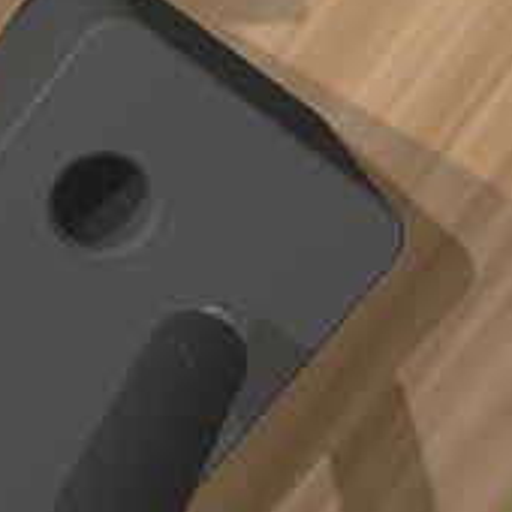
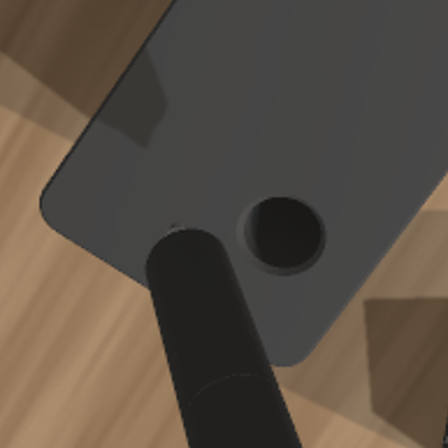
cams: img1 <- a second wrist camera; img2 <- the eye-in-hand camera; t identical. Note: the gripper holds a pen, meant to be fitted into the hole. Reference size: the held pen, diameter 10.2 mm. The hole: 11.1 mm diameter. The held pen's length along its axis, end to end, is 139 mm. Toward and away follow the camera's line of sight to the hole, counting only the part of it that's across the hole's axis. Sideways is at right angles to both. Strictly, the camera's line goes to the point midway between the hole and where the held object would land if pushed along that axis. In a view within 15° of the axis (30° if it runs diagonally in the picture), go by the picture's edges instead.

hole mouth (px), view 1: [104, 205]
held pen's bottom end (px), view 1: [222, 307]
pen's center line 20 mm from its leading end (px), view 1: [183, 384]
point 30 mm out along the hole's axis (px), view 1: [142, 313]
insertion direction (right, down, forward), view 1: [-0.03, -0.29, 0.96]
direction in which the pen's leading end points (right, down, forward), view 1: [0.33, -0.27, 0.90]
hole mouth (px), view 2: [281, 235]
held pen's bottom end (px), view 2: [174, 227]
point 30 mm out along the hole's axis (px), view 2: [233, 330]
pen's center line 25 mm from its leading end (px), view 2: [199, 303]
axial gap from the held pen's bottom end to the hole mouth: 12.9 mm
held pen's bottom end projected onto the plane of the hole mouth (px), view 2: [199, 191]
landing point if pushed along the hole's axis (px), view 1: [201, 261]

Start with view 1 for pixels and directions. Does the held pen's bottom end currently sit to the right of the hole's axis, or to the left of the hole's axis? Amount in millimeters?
7.7 mm right

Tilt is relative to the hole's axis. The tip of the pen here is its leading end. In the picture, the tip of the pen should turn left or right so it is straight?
left

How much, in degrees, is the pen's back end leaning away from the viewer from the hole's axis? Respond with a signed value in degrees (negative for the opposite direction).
-9

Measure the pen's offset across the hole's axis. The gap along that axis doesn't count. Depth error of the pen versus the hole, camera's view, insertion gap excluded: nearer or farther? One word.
farther

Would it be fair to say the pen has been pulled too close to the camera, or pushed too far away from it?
pushed
